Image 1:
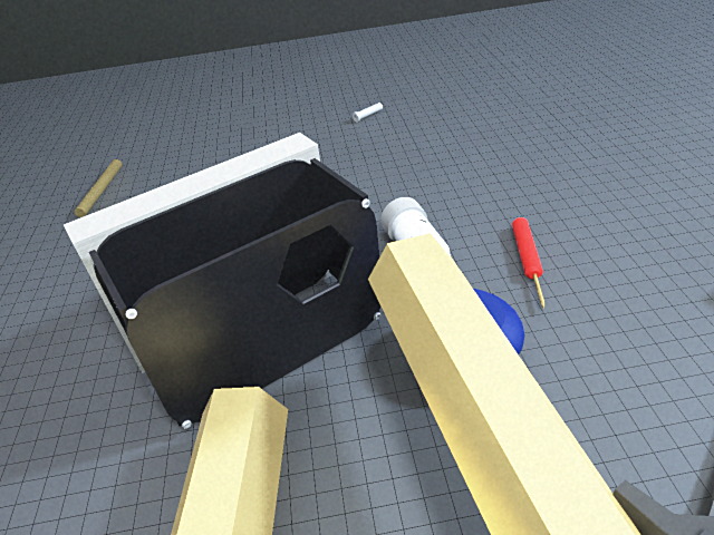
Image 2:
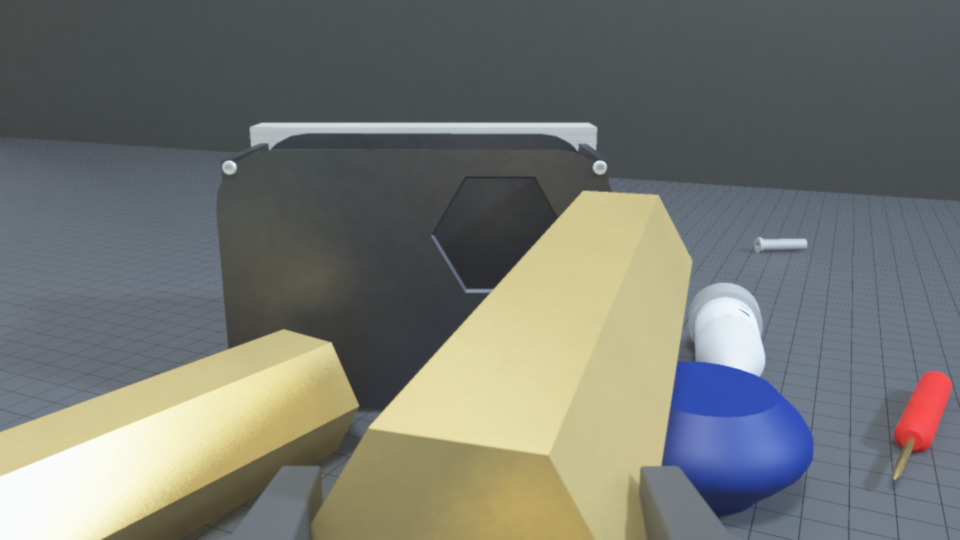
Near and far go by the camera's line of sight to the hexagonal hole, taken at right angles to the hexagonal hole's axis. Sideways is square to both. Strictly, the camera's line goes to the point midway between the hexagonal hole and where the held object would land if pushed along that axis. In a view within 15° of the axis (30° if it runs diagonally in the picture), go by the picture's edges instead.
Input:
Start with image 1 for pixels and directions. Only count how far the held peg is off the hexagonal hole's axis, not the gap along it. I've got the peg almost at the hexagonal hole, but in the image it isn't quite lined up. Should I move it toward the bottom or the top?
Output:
bottom
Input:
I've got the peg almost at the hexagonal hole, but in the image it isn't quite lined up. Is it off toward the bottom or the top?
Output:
top
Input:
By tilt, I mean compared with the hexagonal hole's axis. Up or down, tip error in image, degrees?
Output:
Up 16°
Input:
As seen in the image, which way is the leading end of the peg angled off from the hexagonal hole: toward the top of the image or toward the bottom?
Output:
top
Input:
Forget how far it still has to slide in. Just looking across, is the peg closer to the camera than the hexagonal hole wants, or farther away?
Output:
farther away
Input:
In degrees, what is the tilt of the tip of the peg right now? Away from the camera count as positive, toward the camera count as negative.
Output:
+8°
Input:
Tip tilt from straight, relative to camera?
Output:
8° away from the camera.
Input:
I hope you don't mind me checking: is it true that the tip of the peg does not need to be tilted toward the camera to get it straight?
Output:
No
